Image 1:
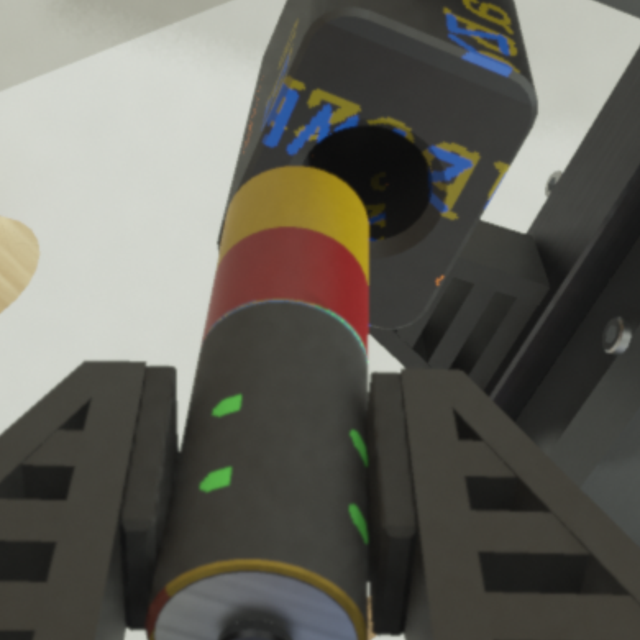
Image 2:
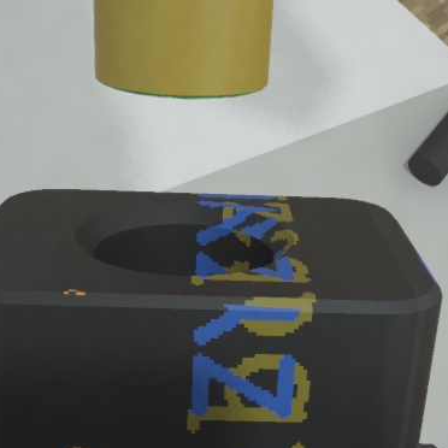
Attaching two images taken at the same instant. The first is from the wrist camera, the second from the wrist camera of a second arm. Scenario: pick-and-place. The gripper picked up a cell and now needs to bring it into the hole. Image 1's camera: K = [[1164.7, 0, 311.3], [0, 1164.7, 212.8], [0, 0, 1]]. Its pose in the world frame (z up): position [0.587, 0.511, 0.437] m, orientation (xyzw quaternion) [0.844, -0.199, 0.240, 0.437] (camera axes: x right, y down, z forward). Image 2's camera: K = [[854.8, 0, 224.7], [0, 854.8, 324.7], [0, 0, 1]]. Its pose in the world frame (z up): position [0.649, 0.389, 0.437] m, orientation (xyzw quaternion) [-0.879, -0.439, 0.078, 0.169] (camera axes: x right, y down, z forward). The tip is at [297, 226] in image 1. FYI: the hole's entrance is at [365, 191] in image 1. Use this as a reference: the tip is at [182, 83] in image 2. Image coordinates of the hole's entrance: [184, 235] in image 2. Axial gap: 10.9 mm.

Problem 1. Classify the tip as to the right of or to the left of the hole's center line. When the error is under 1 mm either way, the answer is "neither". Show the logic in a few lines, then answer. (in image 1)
Tip at [297, 226], hole at [365, 191]
Gap along the axis ≈ 10.9 mm
Pushed straight in, it lands at [304, 173]
Its miss has a component of 62.1 px to the left
Scale that way ≈ 9.22 px/mm
Offset = 62.1 / 9.22 = 6.7 mm
Final answer: Left
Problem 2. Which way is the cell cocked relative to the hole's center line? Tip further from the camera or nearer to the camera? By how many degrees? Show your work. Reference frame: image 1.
If it were straight, the cell would be seen about 32° from end-on
It's seen about 32° from end-on
Its back end leans 32 - 32 = 0°
Final answer: 0°
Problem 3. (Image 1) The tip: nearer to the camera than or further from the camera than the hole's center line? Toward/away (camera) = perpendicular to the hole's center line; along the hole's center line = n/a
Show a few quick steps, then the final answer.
Image 1: tip at [297, 226], hole at [365, 191]
Image 2: tip at [182, 83], hole at [184, 235]
Let g be the gap along the axis, d the offset away from image 1's camera, and s the offset to the right in image 1
s ≈ -6.7 mm
In image 1 it looks 3.8 mm out along the axis: 0.5 g + 0.86 d + 0.05 s = 3.8
In image 2 it looks 12.6 mm out along the axis: 0.94 g - 0.1 d - 0.31 s = 12.6
Solving: g = 11.0 mm, d = -1.6 mm
Final answer: Nearer
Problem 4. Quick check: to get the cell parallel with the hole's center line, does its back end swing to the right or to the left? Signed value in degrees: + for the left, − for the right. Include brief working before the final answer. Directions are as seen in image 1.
Tip at [297, 226]
30 mm back along its center line: [277, 429]
If it were straight, that would be at [268, 428]
The difference has a component of 8.5 px to the right
At about 12.78 px/mm, that's 8.5 / 12.78 = 0.7 mm
Its back end leans asin(0.7 / 30) = 1° that way, so its tip points to the left
Final answer: +1
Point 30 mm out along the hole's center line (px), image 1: [356, 365]
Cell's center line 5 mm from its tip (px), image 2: [183, 19]
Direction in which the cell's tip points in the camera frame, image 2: [-0.05, 0.90, 0.44]
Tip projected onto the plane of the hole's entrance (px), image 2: [179, 209]
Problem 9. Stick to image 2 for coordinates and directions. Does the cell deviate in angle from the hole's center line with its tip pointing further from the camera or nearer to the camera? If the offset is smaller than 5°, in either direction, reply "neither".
neither
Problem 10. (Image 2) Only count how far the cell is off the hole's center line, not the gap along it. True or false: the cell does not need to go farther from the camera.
True
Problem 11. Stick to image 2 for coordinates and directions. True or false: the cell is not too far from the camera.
False
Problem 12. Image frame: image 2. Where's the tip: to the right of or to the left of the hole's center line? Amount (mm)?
0.5 mm left
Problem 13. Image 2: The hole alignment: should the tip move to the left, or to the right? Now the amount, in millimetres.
0.5 mm right
